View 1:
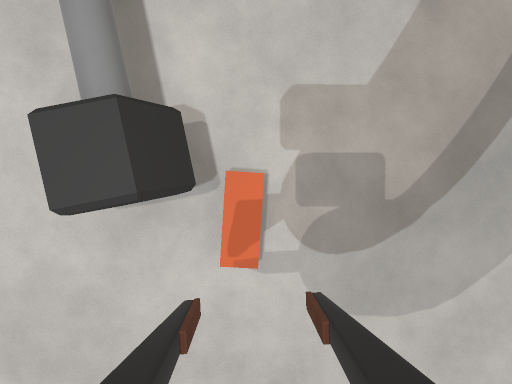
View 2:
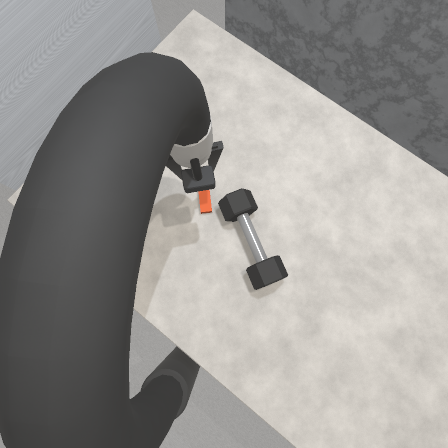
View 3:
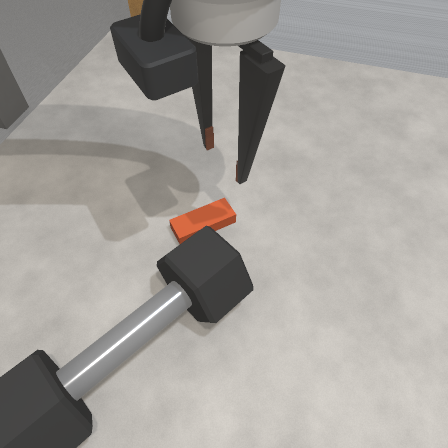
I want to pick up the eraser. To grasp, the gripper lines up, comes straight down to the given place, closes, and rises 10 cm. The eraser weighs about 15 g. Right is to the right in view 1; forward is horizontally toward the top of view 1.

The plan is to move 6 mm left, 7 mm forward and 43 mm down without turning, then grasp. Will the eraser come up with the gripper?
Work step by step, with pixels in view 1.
Open fingertips: (204, 259) and (278, 255)
Their height above the table: 22 mm
Way in: clear.
Between the pads: nothing. They close 9 mm short of it.
Answer: No
